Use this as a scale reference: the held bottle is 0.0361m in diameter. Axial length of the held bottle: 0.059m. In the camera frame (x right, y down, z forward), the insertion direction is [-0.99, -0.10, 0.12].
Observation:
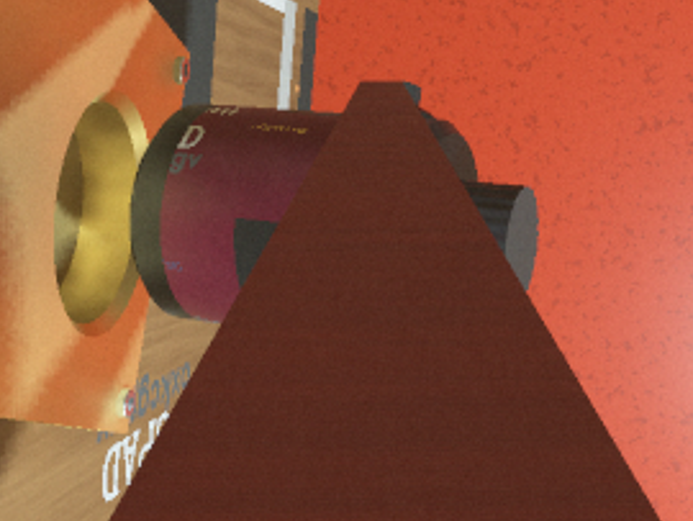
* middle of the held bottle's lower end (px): (185, 210)
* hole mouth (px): (107, 214)
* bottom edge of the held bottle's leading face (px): (175, 304)
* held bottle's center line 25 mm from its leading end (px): (318, 224)
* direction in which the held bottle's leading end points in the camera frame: [-0.93, -0.10, 0.36]
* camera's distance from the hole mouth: 20.4 cm
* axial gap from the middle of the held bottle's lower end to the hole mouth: 13.5 mm
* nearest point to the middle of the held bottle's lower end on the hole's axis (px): (184, 221)
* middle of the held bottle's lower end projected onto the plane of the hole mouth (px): (108, 202)
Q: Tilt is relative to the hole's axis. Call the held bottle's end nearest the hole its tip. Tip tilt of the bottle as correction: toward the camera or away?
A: As correction, the tip should be tilted 14° toward the camera.
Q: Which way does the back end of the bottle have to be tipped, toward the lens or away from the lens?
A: Away from the lens
